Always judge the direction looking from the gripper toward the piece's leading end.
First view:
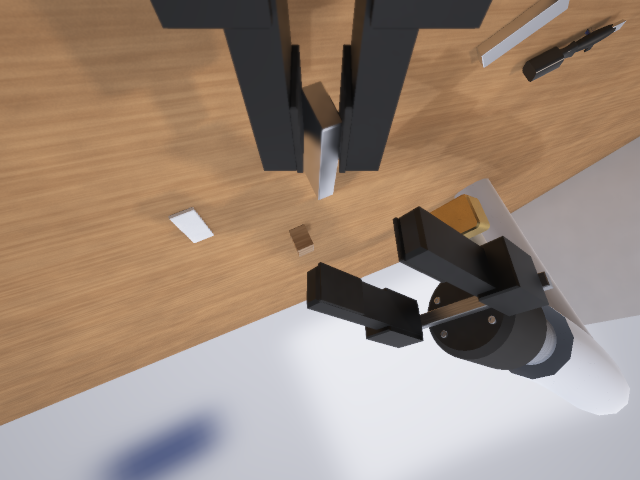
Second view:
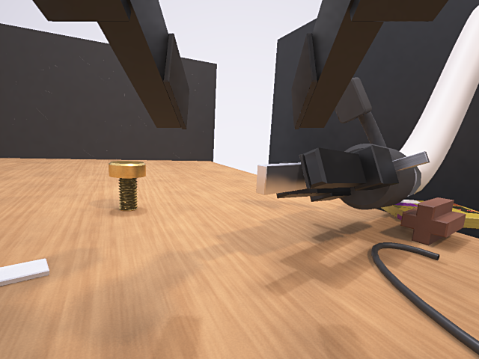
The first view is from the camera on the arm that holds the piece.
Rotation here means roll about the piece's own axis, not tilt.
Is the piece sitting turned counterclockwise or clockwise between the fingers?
counterclockwise
